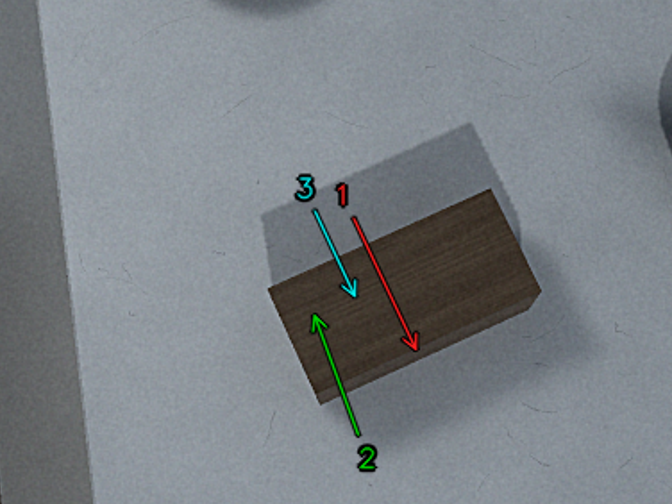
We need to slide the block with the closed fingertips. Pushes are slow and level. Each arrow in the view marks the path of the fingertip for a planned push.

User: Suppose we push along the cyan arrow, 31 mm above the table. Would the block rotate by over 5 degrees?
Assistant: Yes
